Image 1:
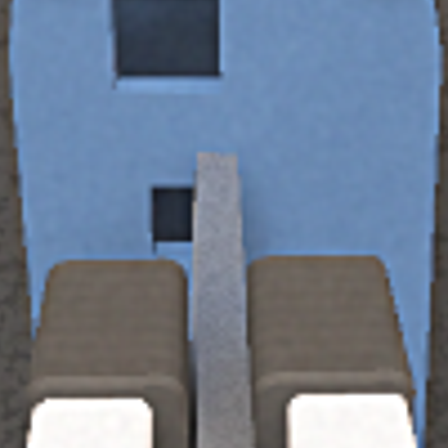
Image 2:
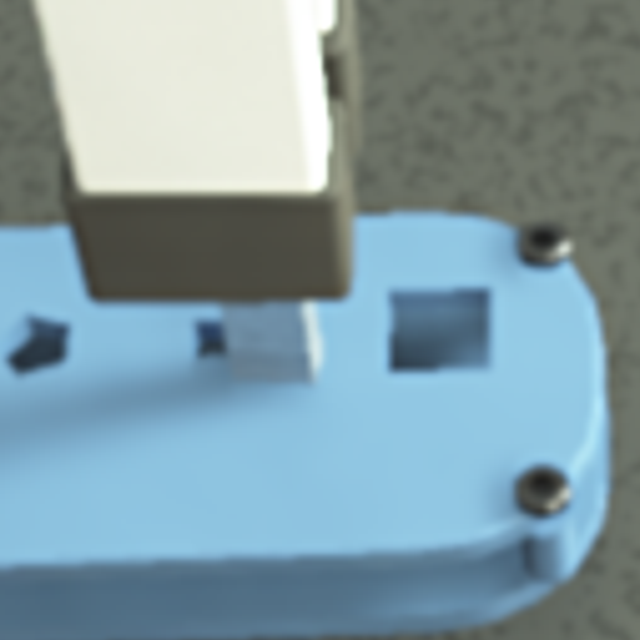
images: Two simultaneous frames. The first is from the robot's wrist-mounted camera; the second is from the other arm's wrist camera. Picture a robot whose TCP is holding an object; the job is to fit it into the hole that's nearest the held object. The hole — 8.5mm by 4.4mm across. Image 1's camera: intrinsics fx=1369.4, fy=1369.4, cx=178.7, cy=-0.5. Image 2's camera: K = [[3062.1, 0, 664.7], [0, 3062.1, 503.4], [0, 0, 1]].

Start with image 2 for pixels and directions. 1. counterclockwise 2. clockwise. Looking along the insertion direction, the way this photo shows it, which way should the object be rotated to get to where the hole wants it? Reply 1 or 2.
1

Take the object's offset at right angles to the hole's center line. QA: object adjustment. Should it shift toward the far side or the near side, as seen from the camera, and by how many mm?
Far side, 5.1 mm

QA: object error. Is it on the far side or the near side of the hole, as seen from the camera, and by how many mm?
Near side, 5.1 mm

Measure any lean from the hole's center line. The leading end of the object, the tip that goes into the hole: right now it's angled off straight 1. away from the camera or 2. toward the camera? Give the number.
1

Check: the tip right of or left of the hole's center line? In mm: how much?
Right, 3.2 mm
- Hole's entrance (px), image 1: [172, 222]
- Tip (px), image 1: [214, 188]
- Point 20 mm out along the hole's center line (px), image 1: [152, 349]
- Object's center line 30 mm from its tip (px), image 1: [219, 374]
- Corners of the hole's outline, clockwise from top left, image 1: [148, 185], [193, 185], [196, 259], [152, 258]
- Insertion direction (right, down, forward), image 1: [0.08, -0.39, 0.92]
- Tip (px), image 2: [277, 367]
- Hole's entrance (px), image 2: [236, 337]
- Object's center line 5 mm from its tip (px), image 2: [272, 337]
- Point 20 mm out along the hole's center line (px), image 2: [204, 200]
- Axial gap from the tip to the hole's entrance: 0.5 mm
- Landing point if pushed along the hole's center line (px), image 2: [278, 370]
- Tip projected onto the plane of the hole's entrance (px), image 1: [214, 185]

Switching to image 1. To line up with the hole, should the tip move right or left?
Left
